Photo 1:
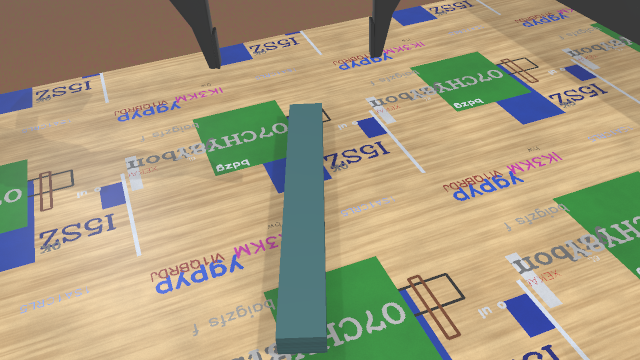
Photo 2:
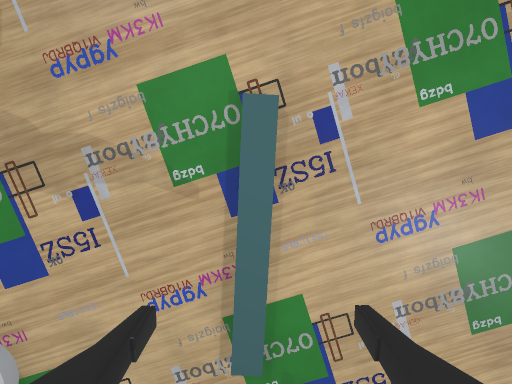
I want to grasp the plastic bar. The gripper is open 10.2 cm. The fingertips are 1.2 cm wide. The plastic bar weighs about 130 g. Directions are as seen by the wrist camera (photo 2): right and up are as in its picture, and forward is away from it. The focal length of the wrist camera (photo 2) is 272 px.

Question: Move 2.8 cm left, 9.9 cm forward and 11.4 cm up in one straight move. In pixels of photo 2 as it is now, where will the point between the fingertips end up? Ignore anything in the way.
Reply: [224, 134]

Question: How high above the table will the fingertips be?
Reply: 2.0 cm

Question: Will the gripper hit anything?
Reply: No.

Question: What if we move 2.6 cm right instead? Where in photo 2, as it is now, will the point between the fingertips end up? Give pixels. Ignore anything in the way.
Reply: [305, 315]

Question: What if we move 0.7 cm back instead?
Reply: [255, 322]
